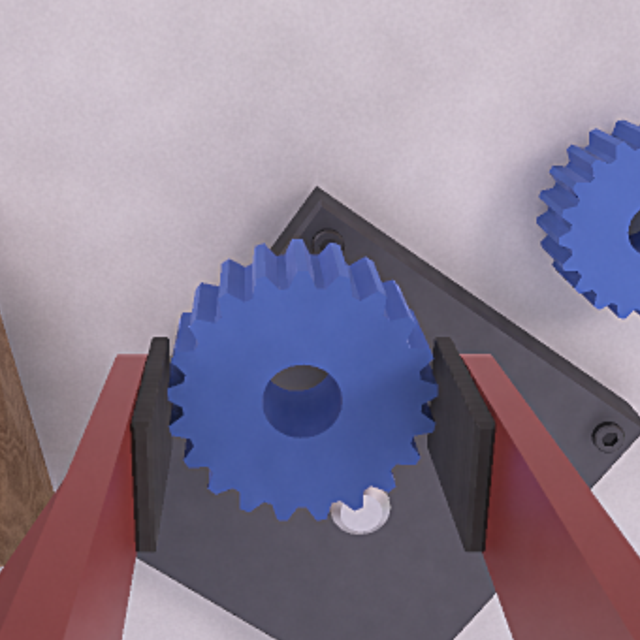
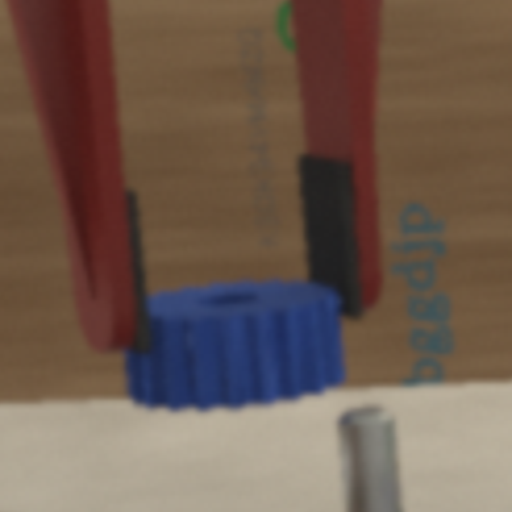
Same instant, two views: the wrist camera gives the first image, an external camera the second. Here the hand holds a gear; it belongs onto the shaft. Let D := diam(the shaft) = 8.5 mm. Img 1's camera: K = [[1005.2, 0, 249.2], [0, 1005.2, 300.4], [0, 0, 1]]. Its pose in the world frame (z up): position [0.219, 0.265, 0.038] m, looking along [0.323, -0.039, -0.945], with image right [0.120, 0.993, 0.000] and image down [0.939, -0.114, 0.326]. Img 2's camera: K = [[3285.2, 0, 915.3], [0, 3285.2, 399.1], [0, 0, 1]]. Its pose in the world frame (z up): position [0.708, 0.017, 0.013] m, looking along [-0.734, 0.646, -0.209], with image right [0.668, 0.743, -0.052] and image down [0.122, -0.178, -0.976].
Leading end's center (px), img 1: [297, 357]
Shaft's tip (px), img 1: [361, 513]
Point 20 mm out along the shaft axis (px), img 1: [378, 598]
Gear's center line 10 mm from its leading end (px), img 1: [300, 388]
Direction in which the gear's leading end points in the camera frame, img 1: [0.00, -0.33, 0.95]
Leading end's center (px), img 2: [237, 388]
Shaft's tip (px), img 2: [365, 410]
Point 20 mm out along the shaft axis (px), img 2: [353, 278]
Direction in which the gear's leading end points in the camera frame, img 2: [0.05, 0.98, 0.21]
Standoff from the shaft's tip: 1 mm
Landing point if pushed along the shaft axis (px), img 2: [238, 397]
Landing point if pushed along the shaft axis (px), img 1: [296, 353]

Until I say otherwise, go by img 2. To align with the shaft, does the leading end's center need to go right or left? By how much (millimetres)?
Right, 18 mm

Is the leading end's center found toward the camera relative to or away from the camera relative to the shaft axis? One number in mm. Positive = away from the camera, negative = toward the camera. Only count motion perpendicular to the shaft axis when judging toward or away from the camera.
18

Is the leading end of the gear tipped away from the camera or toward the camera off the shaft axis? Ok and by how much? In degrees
0°

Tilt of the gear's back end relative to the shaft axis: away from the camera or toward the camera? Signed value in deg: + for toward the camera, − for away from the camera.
0
